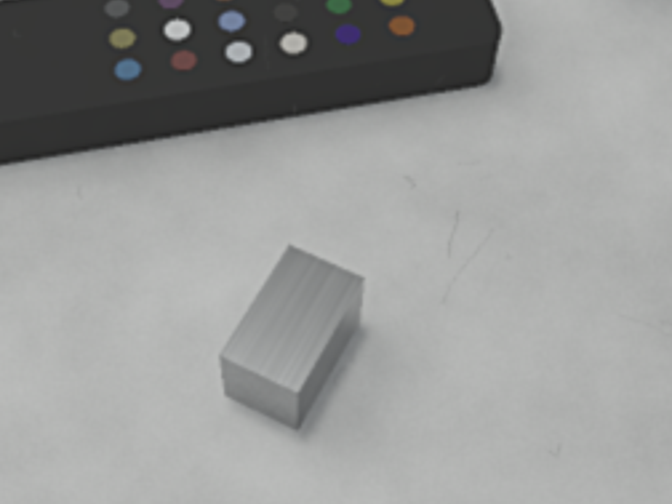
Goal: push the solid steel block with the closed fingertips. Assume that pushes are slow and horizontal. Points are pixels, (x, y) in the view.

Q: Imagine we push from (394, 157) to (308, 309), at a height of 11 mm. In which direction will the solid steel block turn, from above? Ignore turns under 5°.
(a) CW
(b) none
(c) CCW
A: b
